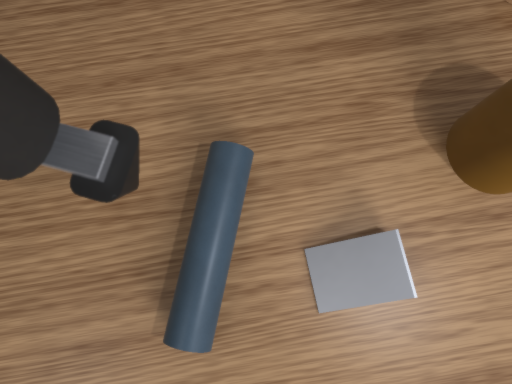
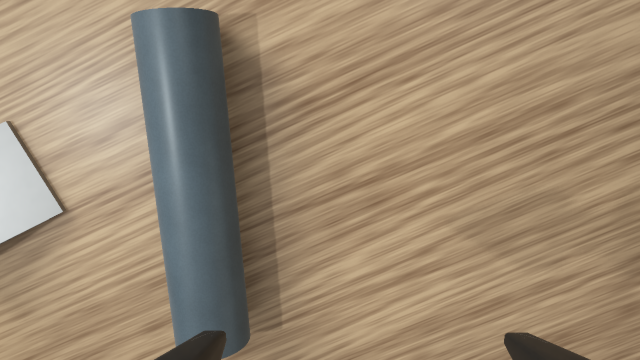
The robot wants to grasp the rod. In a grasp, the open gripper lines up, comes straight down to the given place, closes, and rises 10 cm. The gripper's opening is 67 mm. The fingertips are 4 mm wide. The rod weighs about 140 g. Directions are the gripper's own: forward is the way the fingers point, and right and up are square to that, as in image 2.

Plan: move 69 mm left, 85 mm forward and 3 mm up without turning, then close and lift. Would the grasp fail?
Yes

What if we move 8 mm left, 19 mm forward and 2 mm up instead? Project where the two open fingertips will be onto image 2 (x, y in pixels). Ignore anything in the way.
(212, 292) and (448, 294)

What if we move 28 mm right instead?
(342, 338) and (621, 339)

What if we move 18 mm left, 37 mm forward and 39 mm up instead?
(189, 157) and (407, 157)

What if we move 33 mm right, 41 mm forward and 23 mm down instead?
(351, 334) and (547, 335)

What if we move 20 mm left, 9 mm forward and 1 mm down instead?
(159, 322) and (413, 323)

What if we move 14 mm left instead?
(168, 337) and (445, 338)
